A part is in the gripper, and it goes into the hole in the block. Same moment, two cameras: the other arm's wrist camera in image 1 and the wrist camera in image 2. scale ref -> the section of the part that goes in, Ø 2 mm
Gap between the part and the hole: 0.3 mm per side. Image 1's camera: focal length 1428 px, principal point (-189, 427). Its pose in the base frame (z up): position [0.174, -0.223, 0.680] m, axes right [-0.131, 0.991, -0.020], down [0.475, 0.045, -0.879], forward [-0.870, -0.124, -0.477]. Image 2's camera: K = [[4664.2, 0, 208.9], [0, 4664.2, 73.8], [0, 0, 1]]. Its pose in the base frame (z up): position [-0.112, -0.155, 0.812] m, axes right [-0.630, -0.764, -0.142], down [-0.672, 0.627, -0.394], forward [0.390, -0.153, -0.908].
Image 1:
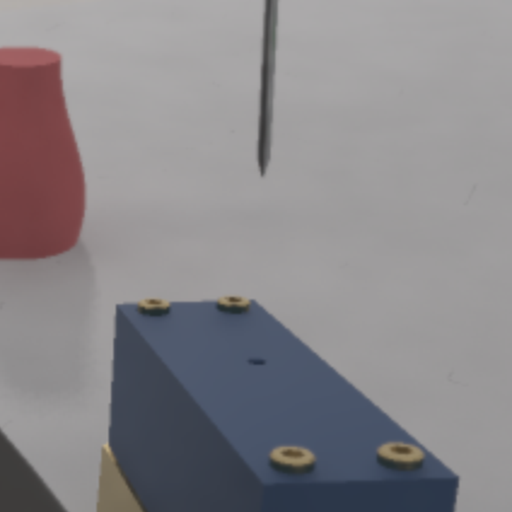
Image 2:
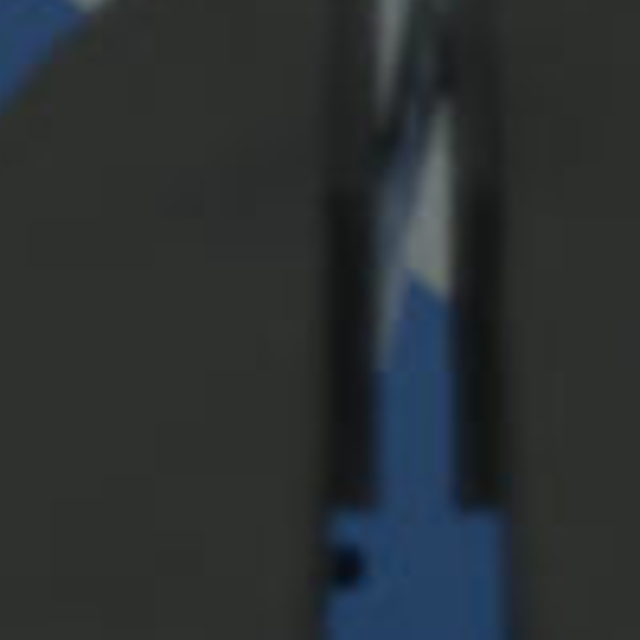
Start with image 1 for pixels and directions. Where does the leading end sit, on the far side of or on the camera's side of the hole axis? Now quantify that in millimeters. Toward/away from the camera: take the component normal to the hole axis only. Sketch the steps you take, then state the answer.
Image 1: leading end at (262, 177), hole at (256, 361)
Image 2: leading end at (355, 399), hole at (341, 565)
Let g be the gap along the axis, d the offset away from image 1's camera, and s the offset to the right in image 1
s ≈ -1.6 mm
In image 1 it looks 27.9 mm out along the axis: 0.95 g + 0.31 d = 27.9
In image 2 it looks 7.6 mm out along the axis: 0.22 g - 0.87 d - 0.43 s = 7.6
Solving: g = 29.5 mm, d = -0.5 mm
Answer: Camera's side, 0.5 mm
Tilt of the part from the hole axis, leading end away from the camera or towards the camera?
Towards
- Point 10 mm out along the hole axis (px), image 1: (262, 301)
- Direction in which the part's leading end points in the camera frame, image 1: [0.05, 0.95, 0.30]
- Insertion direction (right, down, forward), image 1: [0.02, 0.93, 0.36]
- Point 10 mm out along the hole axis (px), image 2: (338, 521)
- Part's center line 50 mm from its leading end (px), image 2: (418, 81)
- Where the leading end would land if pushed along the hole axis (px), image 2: (363, 540)
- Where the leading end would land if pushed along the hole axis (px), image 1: (246, 361)
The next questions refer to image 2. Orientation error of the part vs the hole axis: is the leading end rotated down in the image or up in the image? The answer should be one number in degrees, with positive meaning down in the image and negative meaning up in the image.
-1
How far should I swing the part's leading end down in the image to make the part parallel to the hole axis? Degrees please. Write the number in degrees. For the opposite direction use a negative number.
1
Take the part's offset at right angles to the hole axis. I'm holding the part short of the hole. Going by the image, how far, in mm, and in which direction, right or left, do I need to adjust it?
1.1 mm, left
